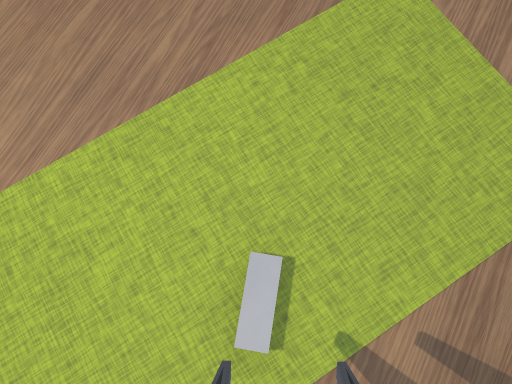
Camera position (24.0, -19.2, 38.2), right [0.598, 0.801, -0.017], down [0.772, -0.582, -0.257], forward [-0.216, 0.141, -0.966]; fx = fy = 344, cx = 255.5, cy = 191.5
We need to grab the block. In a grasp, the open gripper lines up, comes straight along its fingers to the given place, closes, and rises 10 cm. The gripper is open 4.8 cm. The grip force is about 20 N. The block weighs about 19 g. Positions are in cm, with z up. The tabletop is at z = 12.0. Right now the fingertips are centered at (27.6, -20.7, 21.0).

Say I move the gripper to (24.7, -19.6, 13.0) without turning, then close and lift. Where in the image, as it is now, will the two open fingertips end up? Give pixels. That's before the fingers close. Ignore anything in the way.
(229, 294) and (298, 295)

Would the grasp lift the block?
Yes

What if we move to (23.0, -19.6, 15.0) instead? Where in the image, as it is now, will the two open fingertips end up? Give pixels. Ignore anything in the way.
(211, 274) and (284, 274)

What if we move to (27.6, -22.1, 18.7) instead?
(213, 375) and (306, 376)

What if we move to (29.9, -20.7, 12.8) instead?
(261, 369) and (333, 370)

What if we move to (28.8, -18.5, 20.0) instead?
(284, 355) and (383, 356)
